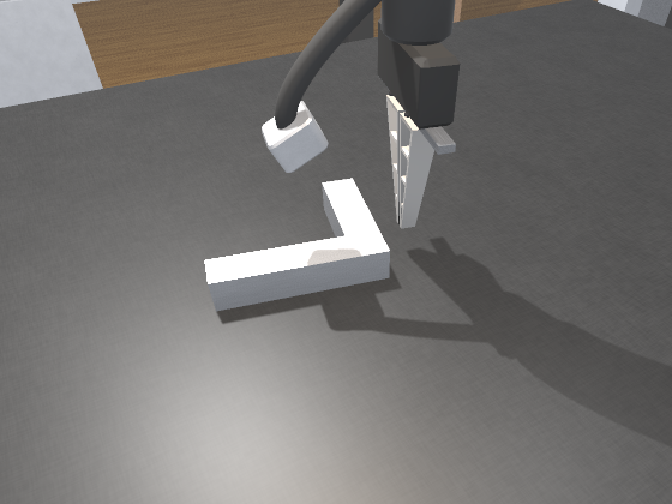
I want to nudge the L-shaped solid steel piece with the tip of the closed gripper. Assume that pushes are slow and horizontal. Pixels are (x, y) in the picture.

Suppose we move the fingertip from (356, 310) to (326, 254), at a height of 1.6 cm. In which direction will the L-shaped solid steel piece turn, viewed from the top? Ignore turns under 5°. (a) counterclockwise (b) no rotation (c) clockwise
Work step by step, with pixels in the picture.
In the picture, it goes mostly up.
The center of mass is at (320, 249).
The push's line passes through the center of mass.
Pushing up, through the center of mass, slides it with almost no turn.
Answer: b
